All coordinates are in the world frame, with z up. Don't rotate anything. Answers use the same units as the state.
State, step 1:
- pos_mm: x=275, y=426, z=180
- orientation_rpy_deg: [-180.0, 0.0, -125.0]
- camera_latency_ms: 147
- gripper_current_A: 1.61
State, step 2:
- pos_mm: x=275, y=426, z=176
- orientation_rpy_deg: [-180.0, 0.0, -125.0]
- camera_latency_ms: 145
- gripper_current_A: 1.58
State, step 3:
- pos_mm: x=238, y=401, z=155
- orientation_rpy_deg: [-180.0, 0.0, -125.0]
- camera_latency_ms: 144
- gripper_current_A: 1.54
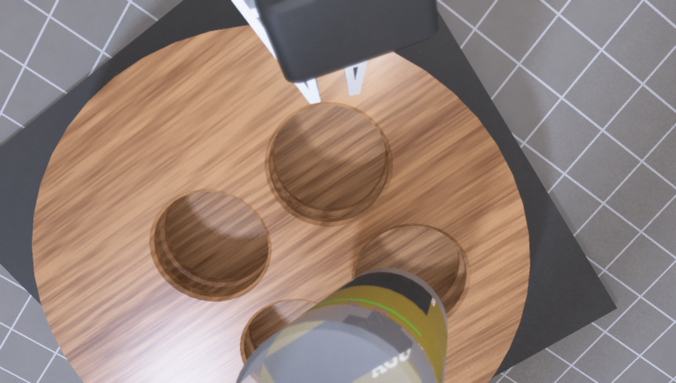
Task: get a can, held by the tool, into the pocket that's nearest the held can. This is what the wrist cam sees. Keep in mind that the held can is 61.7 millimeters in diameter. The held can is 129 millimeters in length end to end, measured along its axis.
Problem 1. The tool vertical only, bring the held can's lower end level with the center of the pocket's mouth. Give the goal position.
x=238, y=401, z=126

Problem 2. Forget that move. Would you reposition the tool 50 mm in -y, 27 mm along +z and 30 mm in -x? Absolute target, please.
x=208, y=351, z=182

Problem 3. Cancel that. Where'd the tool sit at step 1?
x=275, y=426, z=180
